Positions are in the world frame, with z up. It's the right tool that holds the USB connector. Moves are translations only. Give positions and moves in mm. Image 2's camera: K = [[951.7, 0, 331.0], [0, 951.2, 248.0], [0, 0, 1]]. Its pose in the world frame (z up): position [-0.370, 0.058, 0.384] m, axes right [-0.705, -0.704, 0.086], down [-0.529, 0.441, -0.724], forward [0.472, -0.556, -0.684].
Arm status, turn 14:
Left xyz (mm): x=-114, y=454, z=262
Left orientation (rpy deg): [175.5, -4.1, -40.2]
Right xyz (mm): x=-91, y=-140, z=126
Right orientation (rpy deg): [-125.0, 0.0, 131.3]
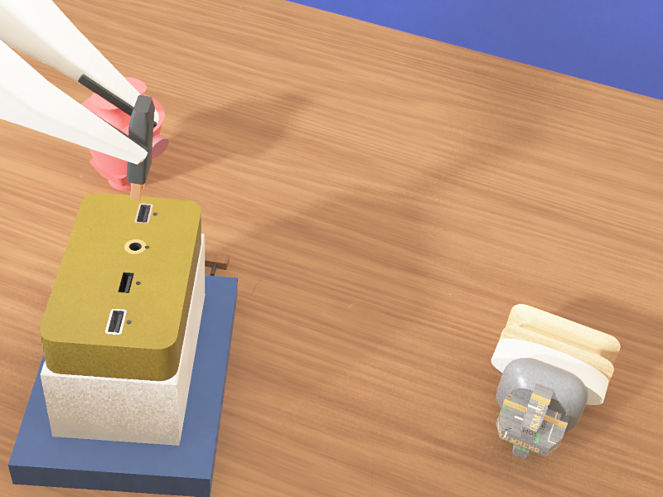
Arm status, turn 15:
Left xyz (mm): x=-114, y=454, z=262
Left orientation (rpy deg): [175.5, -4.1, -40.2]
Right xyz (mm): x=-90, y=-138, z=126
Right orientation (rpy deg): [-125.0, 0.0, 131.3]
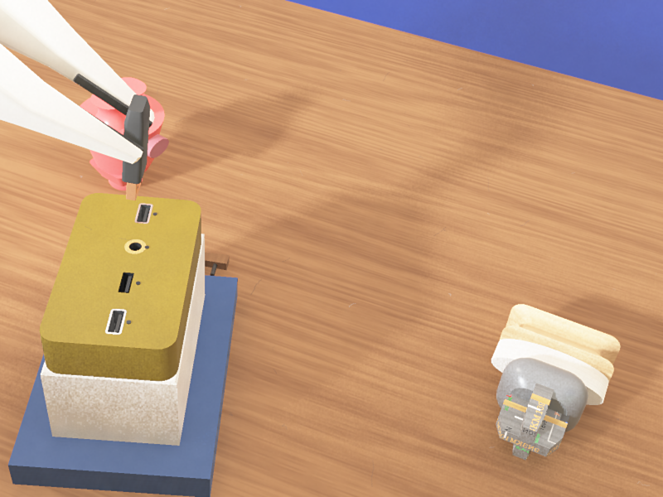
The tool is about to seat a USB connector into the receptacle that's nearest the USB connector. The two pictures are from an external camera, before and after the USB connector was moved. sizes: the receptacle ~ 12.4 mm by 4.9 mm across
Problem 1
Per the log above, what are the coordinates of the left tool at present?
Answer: x=-114, y=454, z=262
